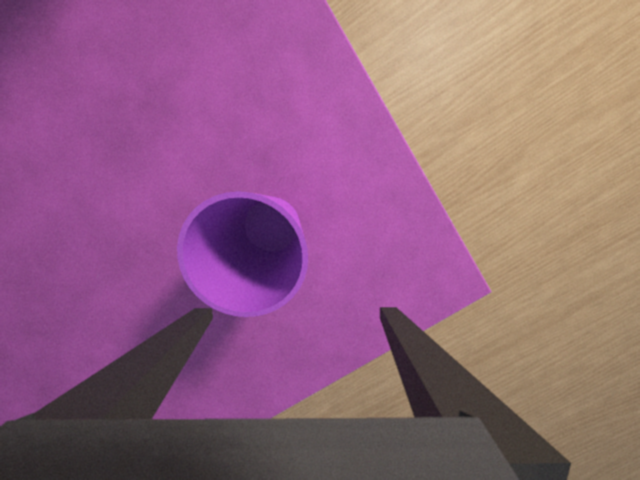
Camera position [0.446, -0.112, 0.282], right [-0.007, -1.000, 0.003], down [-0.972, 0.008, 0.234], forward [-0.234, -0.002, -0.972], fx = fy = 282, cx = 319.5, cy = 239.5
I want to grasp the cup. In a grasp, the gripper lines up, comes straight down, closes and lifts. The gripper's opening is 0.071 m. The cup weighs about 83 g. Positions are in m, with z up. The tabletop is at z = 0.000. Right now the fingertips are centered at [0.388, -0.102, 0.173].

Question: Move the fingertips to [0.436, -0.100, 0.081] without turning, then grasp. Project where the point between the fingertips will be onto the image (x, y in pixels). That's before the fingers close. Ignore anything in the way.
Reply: [301, 185]

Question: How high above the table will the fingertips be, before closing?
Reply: 0.081 m

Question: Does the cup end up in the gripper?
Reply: No.

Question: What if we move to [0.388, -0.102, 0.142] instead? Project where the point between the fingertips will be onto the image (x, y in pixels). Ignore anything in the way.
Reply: [300, 284]

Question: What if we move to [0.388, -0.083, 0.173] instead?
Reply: [252, 312]

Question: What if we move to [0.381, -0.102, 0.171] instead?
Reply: [296, 324]

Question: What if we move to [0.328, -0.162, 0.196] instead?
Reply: [447, 476]

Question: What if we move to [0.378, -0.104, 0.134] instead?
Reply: [304, 294]

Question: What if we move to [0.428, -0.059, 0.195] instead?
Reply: [149, 231]

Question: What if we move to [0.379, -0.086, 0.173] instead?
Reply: [259, 331]

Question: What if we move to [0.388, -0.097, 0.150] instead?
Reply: [289, 290]
